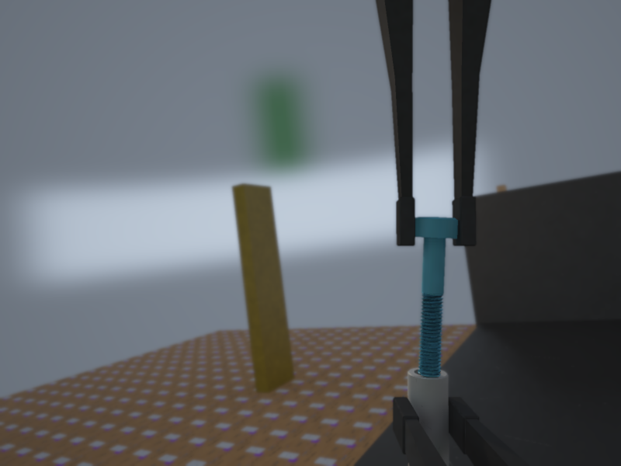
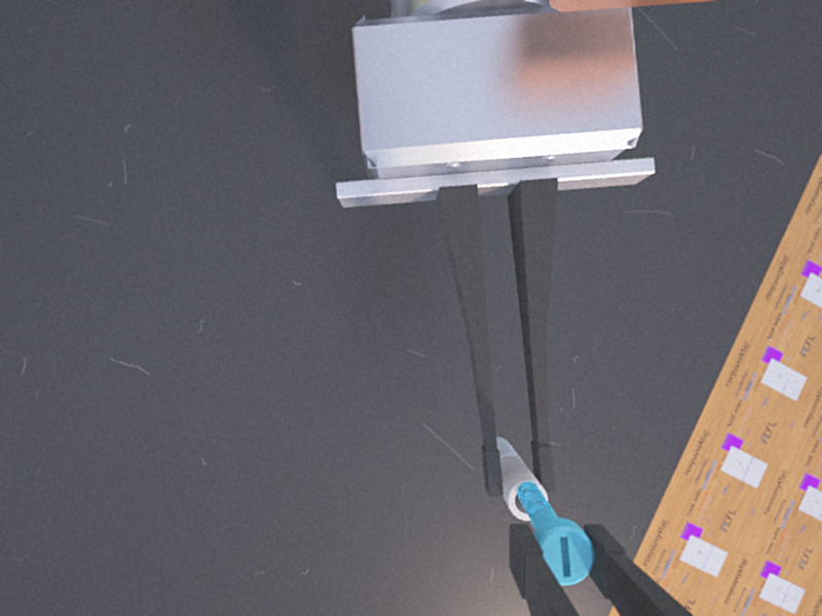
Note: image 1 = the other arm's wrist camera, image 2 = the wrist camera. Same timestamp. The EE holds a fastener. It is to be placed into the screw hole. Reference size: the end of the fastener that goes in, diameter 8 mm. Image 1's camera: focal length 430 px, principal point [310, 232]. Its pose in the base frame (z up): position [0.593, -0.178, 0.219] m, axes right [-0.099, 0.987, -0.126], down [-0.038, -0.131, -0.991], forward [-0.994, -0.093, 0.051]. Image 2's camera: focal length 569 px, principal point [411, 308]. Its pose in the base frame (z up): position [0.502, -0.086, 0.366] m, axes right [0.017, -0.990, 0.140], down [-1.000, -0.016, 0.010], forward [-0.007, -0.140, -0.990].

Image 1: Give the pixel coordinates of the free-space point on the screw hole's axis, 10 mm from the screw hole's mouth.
[427, 344]

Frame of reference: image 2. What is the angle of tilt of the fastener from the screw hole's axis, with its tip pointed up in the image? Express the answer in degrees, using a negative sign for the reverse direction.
-1

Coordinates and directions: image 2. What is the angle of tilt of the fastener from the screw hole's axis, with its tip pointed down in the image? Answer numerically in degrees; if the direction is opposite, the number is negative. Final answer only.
1

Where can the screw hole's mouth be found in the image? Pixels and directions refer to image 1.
[427, 372]

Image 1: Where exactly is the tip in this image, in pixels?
[429, 374]

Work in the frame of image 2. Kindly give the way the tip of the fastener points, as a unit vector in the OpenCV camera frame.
[0.03, 0.02, 1.00]

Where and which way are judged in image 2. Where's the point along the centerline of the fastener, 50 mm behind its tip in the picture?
[560, 548]

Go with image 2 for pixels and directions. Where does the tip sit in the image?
[528, 491]

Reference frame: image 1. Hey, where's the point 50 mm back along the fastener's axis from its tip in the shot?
[434, 233]

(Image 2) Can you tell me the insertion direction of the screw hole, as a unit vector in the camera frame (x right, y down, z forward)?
[-0.01, -0.01, 1.00]

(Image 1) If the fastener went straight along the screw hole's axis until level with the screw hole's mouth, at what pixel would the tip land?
[429, 375]

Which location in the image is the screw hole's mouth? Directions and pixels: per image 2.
[527, 500]

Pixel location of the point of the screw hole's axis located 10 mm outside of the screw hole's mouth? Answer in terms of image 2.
[534, 510]

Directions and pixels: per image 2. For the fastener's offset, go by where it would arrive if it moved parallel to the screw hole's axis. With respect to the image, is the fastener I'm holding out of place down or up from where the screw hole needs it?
up

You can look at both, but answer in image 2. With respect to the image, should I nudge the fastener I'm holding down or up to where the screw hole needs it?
down

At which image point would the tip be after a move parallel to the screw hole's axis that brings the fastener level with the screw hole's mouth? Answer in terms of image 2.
[528, 491]

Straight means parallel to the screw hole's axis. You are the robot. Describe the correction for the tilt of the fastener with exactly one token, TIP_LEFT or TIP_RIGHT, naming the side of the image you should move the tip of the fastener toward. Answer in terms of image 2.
TIP_LEFT

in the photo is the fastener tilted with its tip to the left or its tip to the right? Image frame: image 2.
right

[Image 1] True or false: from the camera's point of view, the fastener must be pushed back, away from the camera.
True

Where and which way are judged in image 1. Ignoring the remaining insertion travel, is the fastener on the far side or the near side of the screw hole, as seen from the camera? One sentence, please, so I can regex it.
It is on the near side.

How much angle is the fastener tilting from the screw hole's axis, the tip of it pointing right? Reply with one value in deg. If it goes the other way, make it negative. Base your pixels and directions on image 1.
-3
